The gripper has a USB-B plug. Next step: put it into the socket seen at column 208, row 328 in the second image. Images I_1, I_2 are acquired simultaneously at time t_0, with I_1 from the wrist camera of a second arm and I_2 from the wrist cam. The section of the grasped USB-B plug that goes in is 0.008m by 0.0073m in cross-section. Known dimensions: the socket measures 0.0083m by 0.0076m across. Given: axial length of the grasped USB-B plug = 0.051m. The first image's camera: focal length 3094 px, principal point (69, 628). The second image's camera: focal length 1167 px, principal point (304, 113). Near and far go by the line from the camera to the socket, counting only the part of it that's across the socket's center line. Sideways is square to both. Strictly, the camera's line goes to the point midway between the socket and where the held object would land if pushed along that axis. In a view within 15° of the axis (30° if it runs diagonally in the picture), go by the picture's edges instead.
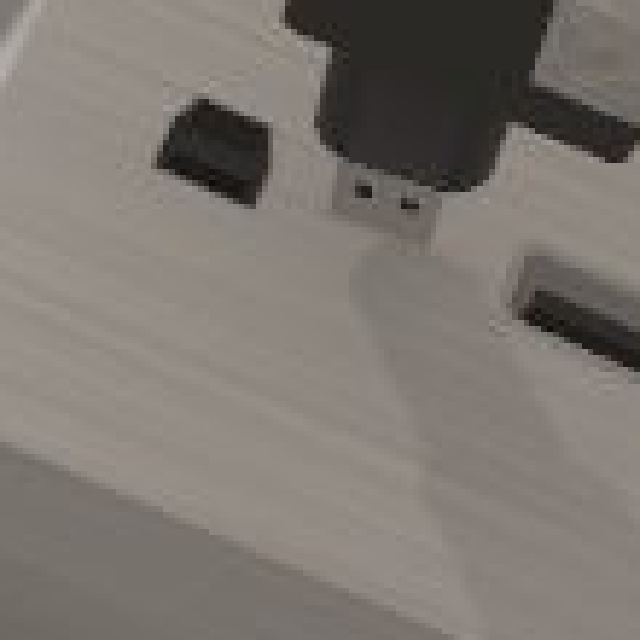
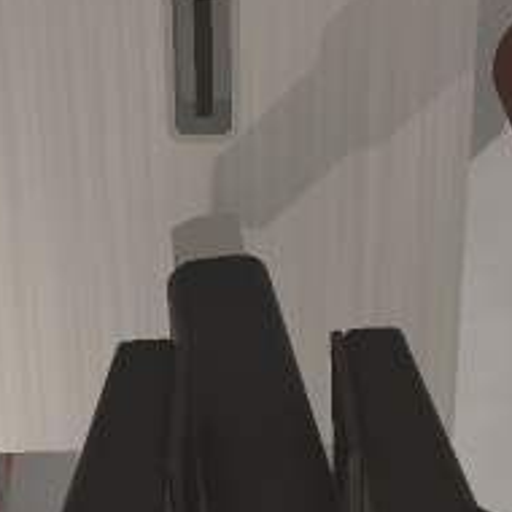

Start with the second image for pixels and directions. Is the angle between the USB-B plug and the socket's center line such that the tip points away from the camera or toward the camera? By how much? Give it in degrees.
Toward, 7°

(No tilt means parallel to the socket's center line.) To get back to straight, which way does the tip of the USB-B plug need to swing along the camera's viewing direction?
Away from the camera

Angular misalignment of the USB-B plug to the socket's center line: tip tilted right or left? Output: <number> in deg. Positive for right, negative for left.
-9

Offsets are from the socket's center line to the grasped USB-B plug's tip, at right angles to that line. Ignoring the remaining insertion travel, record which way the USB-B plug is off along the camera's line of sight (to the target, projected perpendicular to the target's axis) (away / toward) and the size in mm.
Toward, 13.0 mm

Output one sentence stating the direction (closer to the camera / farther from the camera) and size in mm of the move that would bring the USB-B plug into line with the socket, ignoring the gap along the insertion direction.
Move it 13.0 mm farther from the camera.

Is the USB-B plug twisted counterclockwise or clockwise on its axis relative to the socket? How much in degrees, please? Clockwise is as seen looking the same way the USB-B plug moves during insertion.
Counterclockwise, 2°

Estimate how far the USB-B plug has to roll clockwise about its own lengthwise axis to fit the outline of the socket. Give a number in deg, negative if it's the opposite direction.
2

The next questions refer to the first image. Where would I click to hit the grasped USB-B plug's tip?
(391, 190)

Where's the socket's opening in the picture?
(219, 149)

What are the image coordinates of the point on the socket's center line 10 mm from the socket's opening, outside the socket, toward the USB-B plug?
(252, 77)

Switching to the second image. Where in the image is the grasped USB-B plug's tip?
(204, 244)

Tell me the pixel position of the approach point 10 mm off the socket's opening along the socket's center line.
(207, 373)

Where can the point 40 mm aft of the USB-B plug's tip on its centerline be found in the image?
(265, 503)

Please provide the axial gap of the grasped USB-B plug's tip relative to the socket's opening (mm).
3.9 mm

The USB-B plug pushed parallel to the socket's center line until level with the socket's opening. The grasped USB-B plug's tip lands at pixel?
(204, 229)

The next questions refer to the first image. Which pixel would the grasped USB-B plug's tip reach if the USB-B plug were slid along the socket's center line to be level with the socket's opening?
(375, 216)

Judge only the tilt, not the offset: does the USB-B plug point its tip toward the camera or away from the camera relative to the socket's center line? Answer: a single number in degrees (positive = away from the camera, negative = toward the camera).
9

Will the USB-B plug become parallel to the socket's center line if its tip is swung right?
No
